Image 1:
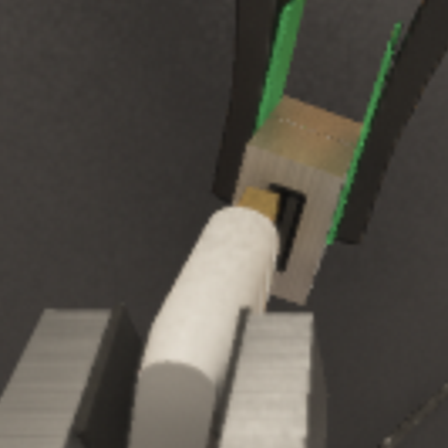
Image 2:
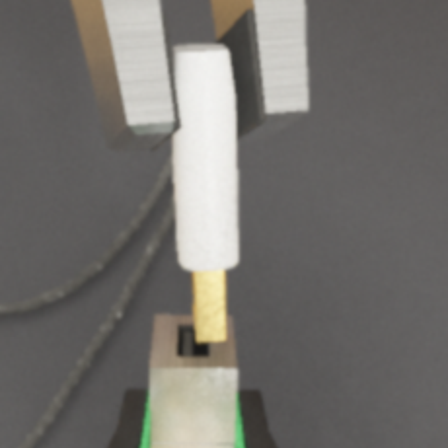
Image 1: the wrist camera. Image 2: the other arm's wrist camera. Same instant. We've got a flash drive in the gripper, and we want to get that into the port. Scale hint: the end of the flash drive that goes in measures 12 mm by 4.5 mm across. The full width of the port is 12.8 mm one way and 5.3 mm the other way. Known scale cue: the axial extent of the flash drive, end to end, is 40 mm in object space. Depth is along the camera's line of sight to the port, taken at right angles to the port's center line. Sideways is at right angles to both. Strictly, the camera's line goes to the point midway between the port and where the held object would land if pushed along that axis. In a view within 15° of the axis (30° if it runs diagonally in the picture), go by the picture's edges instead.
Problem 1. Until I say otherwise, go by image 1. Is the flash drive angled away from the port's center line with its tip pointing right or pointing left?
Left
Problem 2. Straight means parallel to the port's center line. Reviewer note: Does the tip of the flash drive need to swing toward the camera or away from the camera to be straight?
The tip needs to swing 2° away from the camera.
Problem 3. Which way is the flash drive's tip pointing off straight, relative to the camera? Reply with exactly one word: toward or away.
toward
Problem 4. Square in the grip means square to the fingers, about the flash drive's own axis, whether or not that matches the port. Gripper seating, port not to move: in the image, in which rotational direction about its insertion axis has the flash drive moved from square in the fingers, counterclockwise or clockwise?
Clockwise
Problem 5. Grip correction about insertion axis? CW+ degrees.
-16°
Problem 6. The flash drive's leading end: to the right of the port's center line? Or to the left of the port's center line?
Left
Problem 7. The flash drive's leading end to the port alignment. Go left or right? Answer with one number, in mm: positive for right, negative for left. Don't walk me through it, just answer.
2
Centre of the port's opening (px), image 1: x=277, y=228
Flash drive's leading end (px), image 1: x=256, y=228
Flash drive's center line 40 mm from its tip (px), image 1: x=172, y=423
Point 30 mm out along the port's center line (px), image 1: x=217, y=344
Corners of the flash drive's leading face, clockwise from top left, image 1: x=246, y=184, x=281, y=194, x=264, y=270, x=232, y=261
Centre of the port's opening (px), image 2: x=193, y=340
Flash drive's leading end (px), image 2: x=209, y=328
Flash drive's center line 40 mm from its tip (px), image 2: x=199, y=51
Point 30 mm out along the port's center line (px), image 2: x=194, y=145
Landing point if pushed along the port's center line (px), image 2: x=209, y=340
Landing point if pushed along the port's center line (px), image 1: x=259, y=222
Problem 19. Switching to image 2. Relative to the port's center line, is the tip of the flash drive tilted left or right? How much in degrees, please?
Right, 3°
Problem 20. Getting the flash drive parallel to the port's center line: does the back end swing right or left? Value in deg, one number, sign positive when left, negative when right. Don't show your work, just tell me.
-3
